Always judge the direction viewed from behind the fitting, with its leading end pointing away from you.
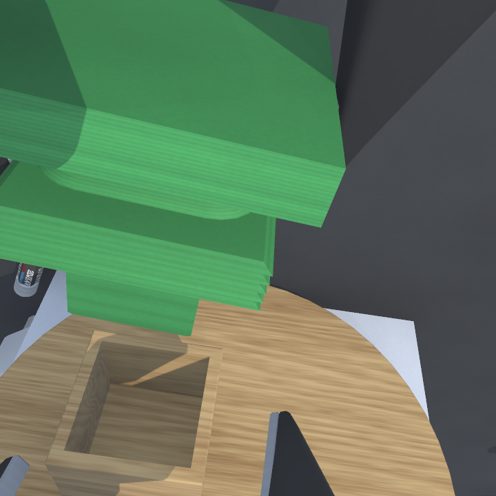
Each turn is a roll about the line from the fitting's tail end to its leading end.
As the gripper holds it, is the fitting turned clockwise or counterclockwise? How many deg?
7 degrees clockwise
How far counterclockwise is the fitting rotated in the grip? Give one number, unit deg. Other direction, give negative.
-7
